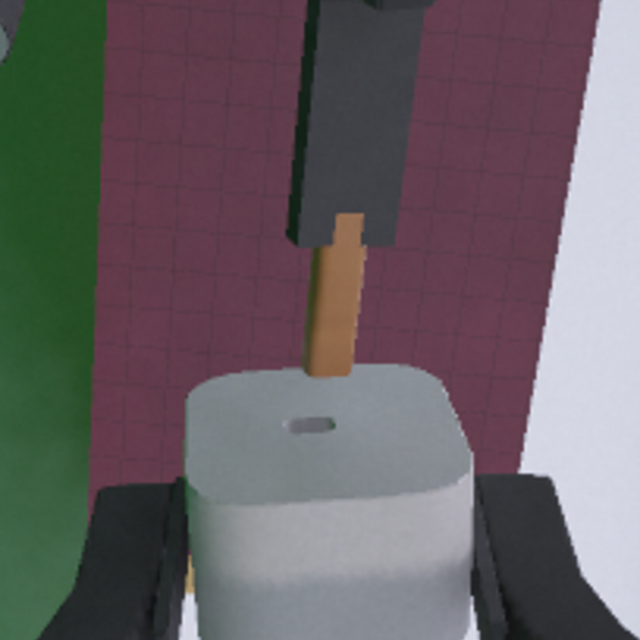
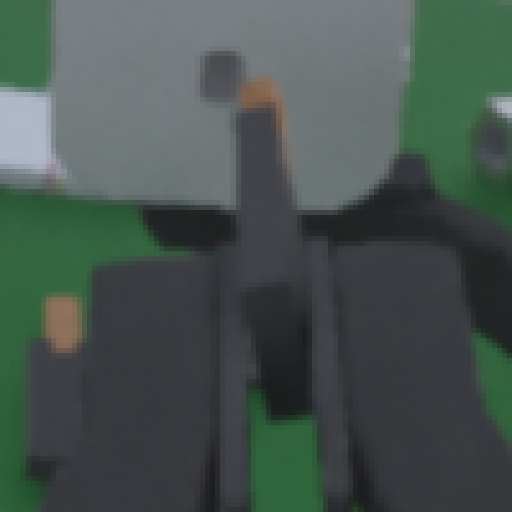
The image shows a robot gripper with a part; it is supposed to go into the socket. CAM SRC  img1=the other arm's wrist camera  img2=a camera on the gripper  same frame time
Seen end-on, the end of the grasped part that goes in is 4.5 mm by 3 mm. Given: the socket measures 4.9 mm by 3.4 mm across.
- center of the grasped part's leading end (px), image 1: [325, 370]
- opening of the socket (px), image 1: [309, 425]
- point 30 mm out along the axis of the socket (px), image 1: [297, 112]
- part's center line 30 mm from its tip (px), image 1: [362, 34]
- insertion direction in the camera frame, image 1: [0.04, 0.89, 0.45]
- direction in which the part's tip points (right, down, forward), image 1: [-0.09, 0.90, 0.43]
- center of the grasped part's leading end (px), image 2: [262, 104]
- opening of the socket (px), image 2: [221, 78]
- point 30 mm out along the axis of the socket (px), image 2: [223, 278]
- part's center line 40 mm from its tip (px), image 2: [277, 336]
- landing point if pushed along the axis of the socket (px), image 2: [260, 64]
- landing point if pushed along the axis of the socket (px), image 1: [328, 438]

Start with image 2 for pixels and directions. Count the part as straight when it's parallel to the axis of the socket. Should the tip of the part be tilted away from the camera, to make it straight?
No

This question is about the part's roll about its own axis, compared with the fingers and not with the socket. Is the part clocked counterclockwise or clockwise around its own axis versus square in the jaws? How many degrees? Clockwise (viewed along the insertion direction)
counterclockwise, 8°

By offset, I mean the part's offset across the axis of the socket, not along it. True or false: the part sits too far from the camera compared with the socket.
False

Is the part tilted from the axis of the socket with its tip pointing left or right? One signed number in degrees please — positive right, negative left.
0

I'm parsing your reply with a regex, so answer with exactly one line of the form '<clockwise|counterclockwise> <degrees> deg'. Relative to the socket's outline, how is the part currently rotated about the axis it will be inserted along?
counterclockwise 15 deg

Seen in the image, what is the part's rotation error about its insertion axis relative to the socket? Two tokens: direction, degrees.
anticlockwise 15

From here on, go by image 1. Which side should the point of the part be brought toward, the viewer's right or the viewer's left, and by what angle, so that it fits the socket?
The viewer's right, 7°

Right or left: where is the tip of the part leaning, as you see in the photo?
left
